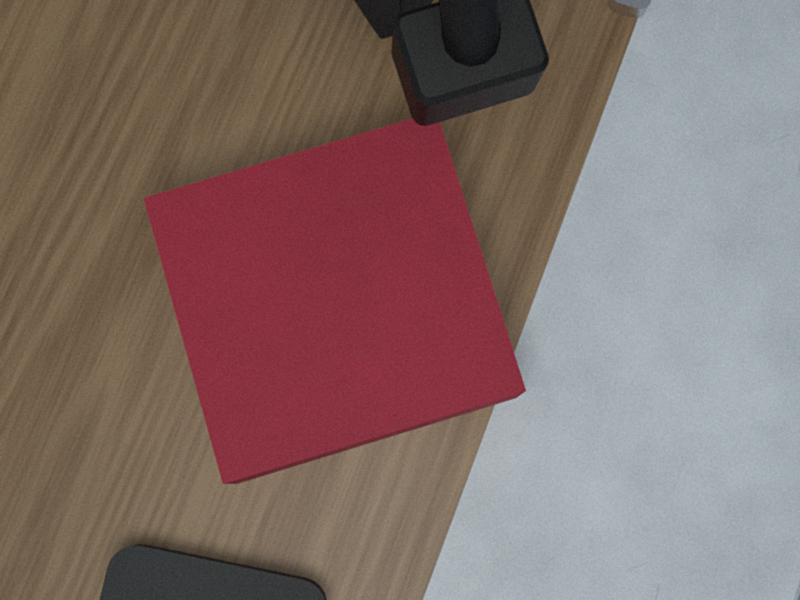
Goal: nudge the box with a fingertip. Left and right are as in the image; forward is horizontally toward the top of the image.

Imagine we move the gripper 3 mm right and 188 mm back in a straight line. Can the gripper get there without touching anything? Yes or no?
No
